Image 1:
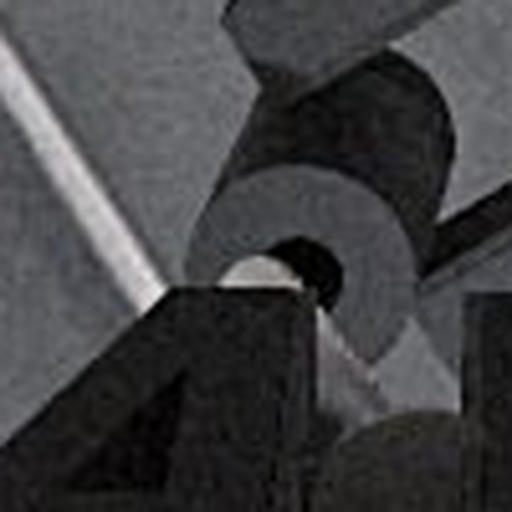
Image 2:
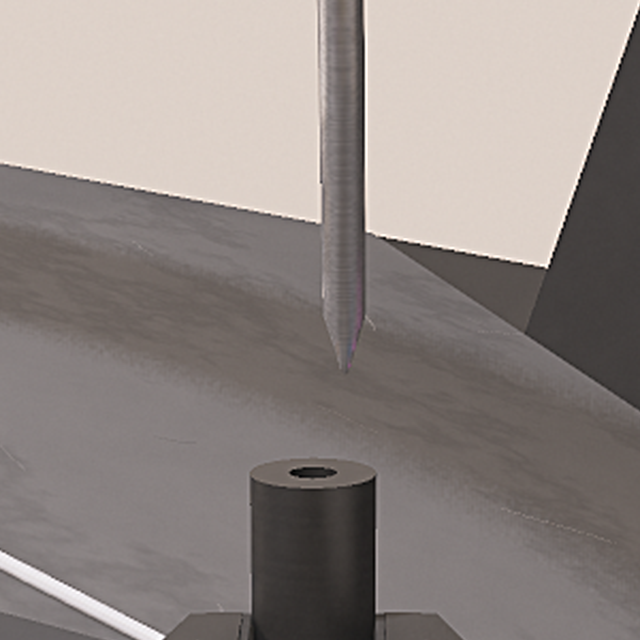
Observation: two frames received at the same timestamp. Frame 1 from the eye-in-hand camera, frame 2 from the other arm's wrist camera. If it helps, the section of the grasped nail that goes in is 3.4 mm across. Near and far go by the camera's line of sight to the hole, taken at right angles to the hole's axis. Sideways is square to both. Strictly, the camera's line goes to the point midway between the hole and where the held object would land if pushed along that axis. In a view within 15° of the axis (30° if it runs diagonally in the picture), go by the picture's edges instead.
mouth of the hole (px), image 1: (300, 278)
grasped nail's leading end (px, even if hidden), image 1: (247, 279)
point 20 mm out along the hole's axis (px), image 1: (251, 409)
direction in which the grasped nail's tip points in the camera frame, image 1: [-0.14, -0.16, 0.98]
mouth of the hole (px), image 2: (312, 472)
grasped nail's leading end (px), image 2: (345, 372)
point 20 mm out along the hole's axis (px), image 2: (311, 223)
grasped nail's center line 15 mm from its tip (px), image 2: (343, 192)
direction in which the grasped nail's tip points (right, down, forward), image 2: [0.01, 0.83, 0.55]
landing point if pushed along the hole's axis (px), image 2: (345, 472)
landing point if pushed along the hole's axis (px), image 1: (267, 229)

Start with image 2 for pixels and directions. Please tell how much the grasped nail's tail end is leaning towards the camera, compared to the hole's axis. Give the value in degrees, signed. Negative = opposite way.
14

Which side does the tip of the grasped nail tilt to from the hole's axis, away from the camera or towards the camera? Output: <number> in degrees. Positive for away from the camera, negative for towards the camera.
14

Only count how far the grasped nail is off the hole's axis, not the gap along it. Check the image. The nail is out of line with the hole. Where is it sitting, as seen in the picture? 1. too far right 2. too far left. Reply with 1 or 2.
1

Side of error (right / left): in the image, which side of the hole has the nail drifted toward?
Right

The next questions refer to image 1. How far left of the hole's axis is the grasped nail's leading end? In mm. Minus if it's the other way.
2

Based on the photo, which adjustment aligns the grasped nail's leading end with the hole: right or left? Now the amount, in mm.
2 mm right
